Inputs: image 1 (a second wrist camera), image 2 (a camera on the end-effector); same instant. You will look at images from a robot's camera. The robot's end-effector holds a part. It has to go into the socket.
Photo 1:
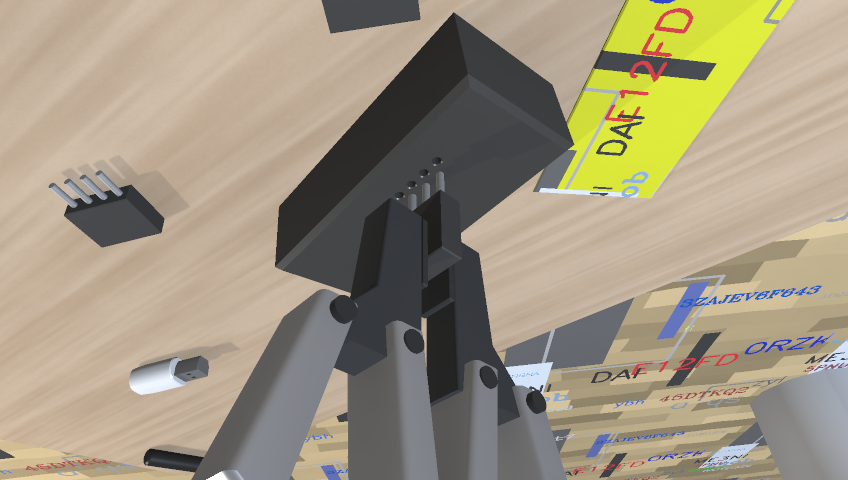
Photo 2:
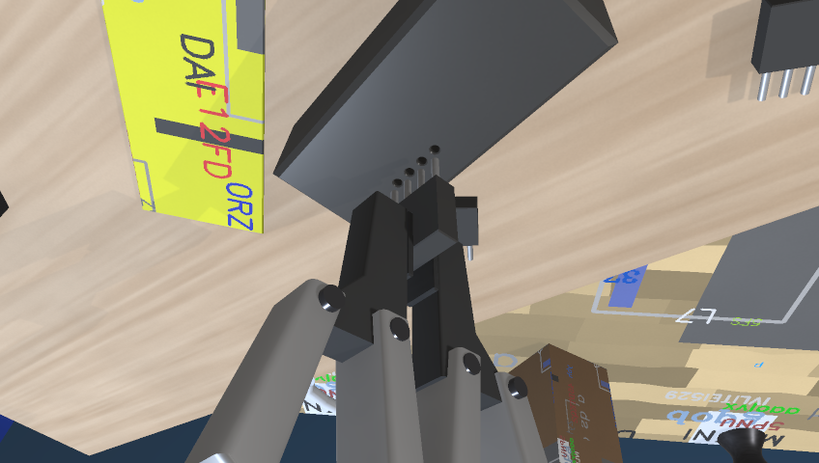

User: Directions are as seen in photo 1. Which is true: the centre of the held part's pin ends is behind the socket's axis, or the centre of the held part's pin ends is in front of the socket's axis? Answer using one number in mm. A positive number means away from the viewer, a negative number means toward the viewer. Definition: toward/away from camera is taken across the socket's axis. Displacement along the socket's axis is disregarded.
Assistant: 0.0
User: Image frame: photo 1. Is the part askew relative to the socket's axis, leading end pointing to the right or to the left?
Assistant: right
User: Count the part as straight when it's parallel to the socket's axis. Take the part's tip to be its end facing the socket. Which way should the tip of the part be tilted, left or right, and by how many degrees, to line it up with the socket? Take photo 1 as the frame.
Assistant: Left, 5.3 degrees
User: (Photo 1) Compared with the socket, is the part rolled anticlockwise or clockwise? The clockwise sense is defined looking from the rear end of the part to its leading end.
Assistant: clockwise
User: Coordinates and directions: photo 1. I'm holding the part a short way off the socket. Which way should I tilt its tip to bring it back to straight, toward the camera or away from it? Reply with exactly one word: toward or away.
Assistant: toward
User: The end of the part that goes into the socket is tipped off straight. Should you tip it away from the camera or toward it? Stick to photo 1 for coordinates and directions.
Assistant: toward
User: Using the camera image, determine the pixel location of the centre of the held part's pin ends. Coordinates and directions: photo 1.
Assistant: (419, 191)
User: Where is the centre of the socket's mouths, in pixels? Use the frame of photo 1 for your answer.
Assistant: (417, 179)
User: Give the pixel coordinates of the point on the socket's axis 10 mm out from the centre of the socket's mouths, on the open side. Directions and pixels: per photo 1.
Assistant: (421, 208)
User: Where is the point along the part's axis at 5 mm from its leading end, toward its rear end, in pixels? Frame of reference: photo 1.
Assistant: (419, 205)
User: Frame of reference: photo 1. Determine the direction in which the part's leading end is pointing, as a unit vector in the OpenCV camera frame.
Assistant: [0.00, -0.75, 0.66]
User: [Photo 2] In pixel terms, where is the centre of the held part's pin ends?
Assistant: (414, 177)
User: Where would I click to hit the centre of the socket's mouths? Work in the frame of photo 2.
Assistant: (415, 166)
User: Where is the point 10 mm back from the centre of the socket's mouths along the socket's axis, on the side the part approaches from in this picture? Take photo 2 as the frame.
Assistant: (412, 191)
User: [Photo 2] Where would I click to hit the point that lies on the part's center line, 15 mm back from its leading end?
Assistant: (414, 219)
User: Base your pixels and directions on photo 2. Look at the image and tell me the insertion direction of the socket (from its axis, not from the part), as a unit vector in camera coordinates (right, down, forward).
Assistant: [0.10, -0.69, 0.71]
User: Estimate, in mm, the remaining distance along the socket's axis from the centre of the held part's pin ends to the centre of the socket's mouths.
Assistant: 4.2 mm
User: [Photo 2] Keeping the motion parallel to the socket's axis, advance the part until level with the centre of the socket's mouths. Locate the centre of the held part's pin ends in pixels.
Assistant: (415, 167)
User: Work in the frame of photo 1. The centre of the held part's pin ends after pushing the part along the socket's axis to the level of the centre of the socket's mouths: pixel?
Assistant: (417, 179)
